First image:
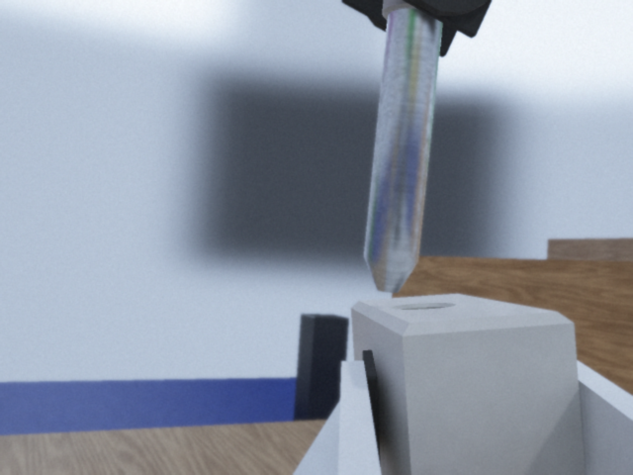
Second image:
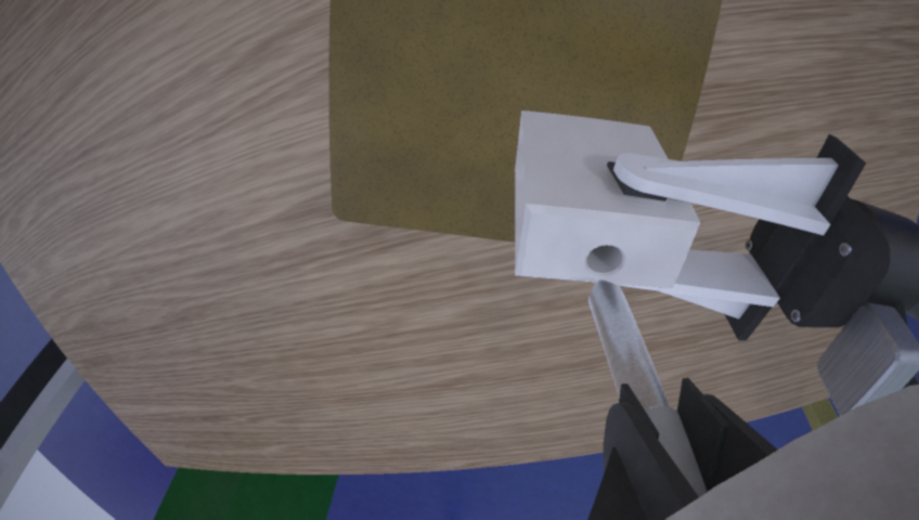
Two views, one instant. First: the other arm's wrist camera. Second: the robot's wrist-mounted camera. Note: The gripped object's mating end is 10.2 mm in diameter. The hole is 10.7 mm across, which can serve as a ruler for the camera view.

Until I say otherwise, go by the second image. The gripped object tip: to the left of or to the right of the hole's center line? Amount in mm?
Left, 2.6 mm
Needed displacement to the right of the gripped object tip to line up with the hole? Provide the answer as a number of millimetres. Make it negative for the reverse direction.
2.6
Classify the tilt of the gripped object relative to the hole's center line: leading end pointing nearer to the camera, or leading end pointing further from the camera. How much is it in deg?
Further, 7 deg
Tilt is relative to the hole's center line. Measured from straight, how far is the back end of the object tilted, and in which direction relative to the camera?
7°, toward the camera
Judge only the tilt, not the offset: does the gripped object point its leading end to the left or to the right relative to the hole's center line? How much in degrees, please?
Left, 7 deg
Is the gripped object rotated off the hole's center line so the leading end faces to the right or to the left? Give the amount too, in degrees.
Left, 7 deg
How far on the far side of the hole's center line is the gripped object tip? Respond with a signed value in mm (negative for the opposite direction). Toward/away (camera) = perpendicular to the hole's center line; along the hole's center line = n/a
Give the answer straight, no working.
6.0
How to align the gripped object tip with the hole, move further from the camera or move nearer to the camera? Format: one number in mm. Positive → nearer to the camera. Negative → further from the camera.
6.0
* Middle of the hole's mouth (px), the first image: (423, 306)
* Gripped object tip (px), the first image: (387, 291)
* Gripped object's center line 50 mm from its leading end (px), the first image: (414, 23)
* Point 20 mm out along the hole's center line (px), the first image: (416, 200)
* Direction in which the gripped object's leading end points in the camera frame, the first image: [-0.10, 0.99, 0.03]
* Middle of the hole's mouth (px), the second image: (605, 261)
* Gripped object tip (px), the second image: (600, 285)
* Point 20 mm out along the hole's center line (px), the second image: (615, 312)
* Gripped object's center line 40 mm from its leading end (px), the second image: (638, 386)
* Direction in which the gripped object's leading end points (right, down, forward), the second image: [0.00, -0.54, 0.84]
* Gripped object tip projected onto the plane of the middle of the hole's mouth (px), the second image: (599, 277)
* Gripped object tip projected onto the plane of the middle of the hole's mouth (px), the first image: (388, 308)
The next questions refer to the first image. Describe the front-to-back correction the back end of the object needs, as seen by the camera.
Leaning away from the camera
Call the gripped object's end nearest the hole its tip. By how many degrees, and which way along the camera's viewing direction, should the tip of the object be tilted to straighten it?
2° toward the camera
